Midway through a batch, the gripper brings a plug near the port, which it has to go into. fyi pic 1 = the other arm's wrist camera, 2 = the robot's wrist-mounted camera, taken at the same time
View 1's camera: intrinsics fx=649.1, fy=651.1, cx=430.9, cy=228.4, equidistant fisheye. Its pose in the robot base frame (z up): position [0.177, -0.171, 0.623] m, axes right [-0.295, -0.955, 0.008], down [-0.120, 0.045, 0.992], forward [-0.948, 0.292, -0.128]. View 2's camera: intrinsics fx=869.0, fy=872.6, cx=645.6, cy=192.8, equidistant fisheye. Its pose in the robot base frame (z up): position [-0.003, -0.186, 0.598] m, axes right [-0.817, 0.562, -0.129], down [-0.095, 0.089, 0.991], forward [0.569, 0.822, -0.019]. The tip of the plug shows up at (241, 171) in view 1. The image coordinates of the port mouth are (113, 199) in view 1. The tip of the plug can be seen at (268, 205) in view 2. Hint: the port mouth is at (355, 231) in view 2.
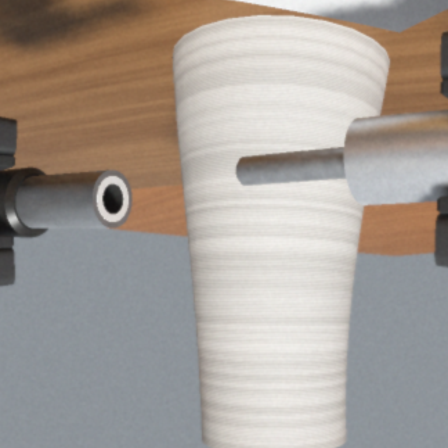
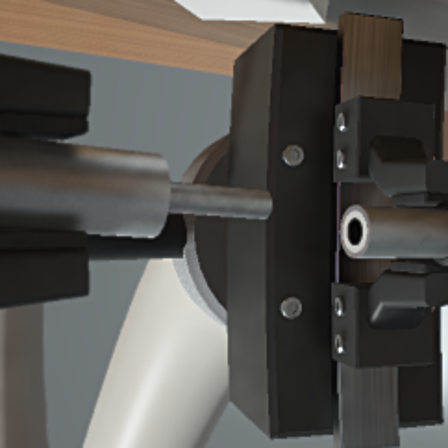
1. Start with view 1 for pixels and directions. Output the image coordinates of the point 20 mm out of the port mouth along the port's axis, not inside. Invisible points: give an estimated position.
(221, 195)
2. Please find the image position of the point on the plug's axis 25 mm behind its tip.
(415, 157)
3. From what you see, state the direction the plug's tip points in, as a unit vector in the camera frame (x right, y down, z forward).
[-0.95, 0.03, 0.30]
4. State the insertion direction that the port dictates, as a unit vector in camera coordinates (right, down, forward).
[-0.95, 0.00, 0.30]
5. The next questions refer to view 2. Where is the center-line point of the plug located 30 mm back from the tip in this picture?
(69, 188)
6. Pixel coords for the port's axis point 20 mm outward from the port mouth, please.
(247, 229)
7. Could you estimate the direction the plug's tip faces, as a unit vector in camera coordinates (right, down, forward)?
[0.57, 0.08, 0.82]
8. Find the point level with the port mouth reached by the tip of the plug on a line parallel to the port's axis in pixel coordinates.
(375, 209)
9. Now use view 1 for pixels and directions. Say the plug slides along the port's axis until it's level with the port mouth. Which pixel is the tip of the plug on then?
(137, 177)
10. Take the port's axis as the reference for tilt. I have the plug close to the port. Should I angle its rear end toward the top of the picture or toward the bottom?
Bottom
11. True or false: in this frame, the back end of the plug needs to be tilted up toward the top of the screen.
False
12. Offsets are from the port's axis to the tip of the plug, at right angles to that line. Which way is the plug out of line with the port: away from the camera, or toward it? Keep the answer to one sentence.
It is out of line away from the camera.
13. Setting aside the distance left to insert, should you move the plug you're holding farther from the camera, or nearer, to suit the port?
Nearer
